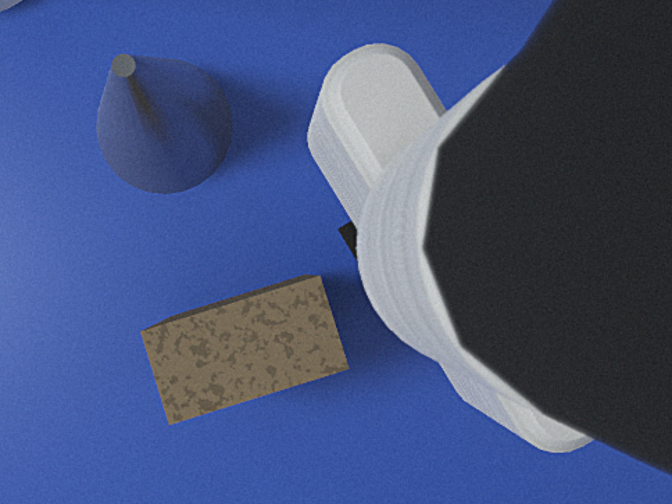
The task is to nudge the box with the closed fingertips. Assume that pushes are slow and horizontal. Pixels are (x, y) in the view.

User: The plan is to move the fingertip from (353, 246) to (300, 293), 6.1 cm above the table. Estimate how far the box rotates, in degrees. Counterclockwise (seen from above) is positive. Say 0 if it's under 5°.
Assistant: 0
